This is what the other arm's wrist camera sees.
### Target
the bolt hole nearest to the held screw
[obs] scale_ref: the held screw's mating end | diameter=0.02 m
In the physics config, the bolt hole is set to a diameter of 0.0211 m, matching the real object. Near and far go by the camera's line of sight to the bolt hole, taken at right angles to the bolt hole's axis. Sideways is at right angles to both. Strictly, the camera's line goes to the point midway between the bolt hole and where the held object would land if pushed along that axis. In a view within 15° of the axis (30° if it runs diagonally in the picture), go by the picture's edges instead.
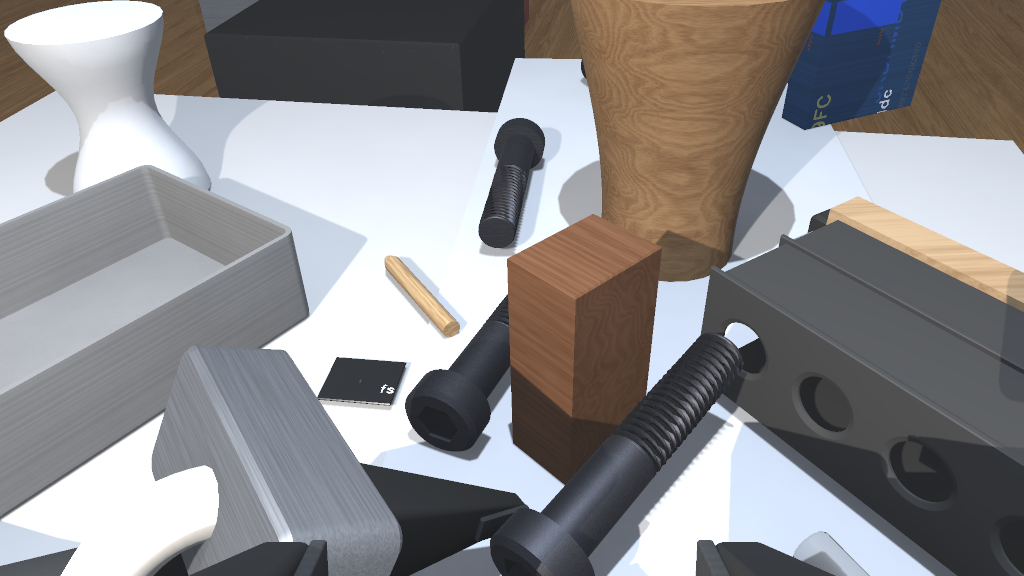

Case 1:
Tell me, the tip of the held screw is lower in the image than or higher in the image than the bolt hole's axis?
higher
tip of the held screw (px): [720, 352]
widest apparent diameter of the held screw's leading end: 50 px
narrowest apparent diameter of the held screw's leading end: 31 px
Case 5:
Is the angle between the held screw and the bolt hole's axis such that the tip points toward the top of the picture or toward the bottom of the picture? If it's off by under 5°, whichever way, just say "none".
up
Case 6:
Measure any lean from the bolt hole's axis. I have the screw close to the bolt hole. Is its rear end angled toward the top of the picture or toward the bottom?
Bottom
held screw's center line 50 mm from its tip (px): [645, 440]
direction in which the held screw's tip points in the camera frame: [0.65, -0.54, 0.53]
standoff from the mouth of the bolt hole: 9.9 mm
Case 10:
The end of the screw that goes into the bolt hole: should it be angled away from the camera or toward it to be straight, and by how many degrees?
Toward the camera, 4°
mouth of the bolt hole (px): [742, 349]
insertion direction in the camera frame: [0.84, -0.34, 0.43]
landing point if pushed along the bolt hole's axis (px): [739, 343]
